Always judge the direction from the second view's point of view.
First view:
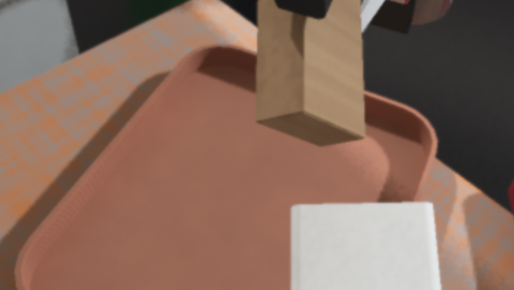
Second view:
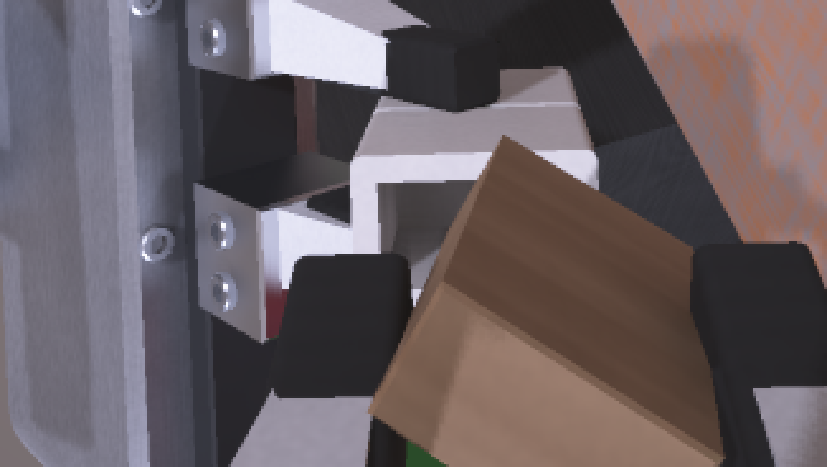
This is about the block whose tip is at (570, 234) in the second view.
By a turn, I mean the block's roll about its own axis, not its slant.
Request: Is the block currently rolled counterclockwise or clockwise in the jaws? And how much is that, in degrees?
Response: Clockwise, 31 degrees
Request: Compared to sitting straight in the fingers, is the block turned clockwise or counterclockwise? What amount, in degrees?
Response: Clockwise, 31 degrees
